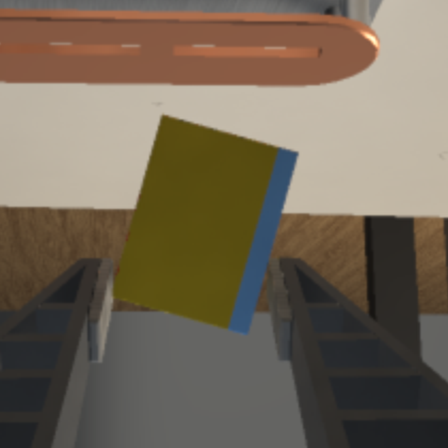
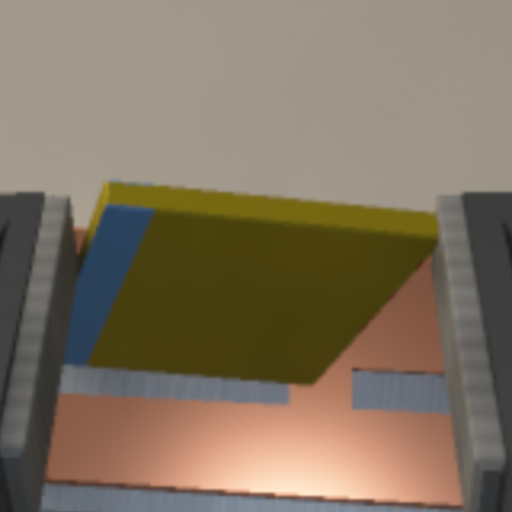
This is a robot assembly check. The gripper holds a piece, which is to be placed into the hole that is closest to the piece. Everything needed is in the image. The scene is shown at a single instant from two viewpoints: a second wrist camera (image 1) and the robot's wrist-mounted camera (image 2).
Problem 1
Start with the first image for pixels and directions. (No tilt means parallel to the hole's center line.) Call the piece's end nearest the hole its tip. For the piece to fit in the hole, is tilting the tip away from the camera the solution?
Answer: Yes
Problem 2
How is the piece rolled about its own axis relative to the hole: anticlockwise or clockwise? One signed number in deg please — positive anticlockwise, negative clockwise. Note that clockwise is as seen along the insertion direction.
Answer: 2
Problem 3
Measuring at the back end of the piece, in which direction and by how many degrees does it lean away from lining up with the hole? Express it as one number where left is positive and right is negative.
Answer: +17°
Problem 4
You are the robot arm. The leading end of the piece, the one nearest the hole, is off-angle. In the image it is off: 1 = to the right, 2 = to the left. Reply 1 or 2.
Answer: 1
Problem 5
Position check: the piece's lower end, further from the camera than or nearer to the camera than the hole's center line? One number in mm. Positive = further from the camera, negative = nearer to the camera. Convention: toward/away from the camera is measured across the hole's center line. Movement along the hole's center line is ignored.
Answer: -1.0
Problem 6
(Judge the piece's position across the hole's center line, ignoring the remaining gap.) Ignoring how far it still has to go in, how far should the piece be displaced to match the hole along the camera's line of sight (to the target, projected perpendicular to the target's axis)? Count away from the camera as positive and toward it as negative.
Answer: +1.0 mm
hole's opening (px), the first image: (247, 51)
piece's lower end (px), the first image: (230, 133)
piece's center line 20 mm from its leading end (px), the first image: (198, 247)
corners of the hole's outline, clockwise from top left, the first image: (173, 45), (323, 48), (319, 57), (173, 55)
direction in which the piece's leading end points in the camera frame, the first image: [0.27, -0.96, 0.02]
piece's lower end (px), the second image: (180, 364)
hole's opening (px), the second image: (159, 378)
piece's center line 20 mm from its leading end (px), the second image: (234, 276)
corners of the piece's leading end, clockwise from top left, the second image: (47, 341), (311, 364), (312, 387), (46, 364)
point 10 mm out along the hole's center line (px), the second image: (149, 363)
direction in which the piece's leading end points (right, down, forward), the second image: [-0.14, 0.50, 0.85]
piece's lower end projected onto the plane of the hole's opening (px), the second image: (192, 387)
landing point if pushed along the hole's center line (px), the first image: (229, 49)
